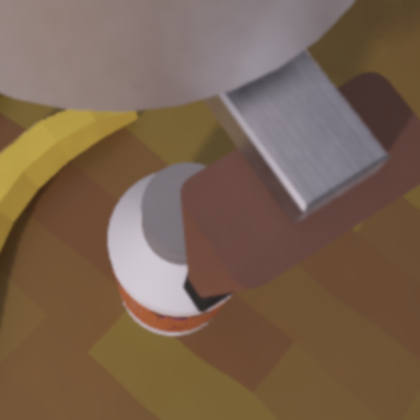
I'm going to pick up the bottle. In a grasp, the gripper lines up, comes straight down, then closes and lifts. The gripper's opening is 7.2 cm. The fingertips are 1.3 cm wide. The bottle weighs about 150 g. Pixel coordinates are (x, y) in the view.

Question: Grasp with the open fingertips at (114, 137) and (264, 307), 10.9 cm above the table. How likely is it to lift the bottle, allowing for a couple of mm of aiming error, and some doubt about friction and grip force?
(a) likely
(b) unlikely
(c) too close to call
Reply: a
